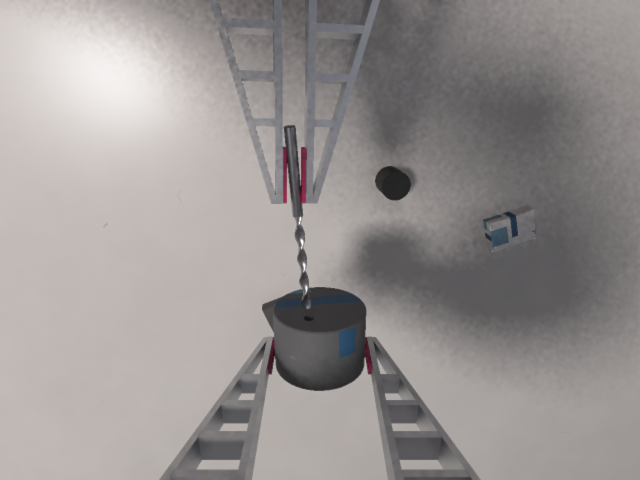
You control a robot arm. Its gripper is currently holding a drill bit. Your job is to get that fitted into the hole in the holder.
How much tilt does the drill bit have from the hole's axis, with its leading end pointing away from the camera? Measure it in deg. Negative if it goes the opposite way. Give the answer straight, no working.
5
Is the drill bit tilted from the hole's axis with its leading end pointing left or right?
right
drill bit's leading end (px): [306, 306]
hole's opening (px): [308, 318]
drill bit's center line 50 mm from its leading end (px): [293, 165]
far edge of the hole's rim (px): [308, 315]
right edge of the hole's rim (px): [314, 317]
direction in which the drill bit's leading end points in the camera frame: [0.06, 0.91, 0.41]
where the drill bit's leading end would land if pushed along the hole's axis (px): [306, 317]
